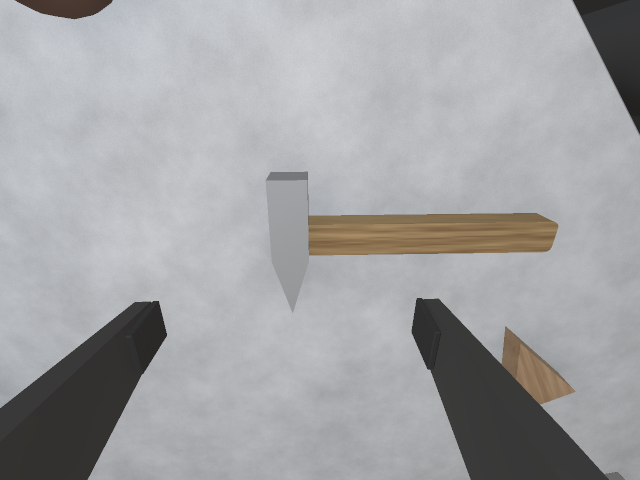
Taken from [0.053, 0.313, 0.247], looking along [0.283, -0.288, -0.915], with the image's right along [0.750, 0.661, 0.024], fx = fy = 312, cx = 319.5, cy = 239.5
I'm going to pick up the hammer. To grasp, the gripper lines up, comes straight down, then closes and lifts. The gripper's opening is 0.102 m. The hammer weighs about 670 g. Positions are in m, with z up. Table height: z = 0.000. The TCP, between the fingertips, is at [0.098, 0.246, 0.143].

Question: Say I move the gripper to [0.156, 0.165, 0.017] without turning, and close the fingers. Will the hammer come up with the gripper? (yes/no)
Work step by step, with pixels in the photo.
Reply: Open fingertips: [234, 318] and [347, 317]
Their height above the table: 0.017 m
Way in: clear.
Between the pads: nothing. They close 0.006 m to the side of it.
Answer: no
